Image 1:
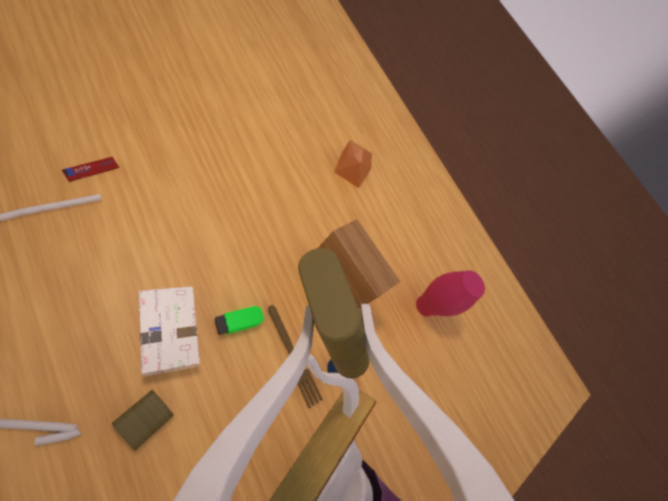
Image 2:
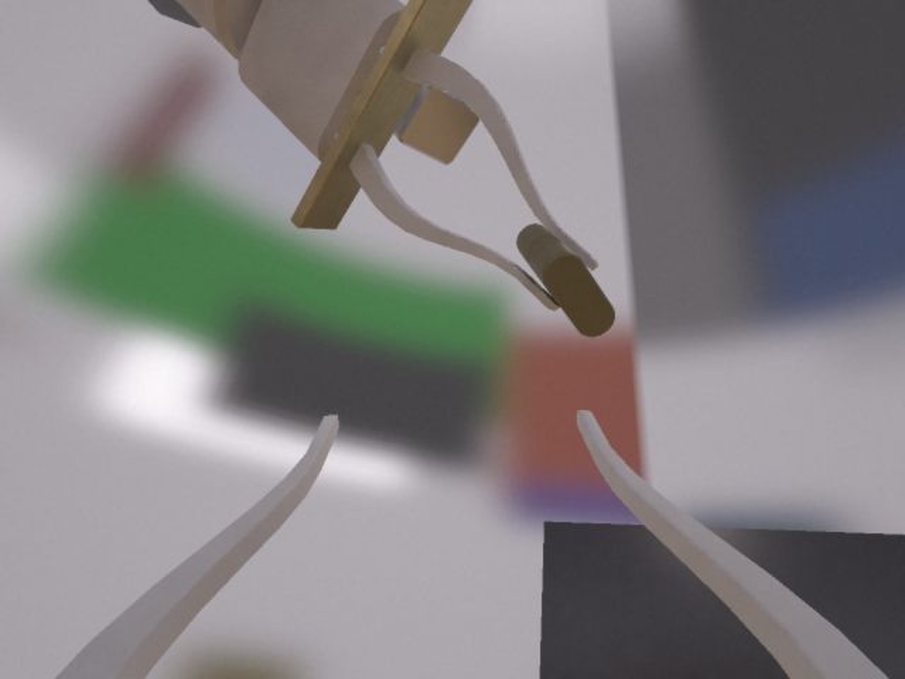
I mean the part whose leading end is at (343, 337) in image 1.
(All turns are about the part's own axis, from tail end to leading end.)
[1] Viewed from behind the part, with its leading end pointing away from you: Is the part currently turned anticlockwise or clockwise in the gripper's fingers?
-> Anticlockwise
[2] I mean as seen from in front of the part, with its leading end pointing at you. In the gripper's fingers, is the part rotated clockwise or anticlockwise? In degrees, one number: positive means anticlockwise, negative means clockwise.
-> -17
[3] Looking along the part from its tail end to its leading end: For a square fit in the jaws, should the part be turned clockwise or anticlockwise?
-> Clockwise
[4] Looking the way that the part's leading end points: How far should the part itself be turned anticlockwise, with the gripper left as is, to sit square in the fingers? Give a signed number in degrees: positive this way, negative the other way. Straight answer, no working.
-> -17
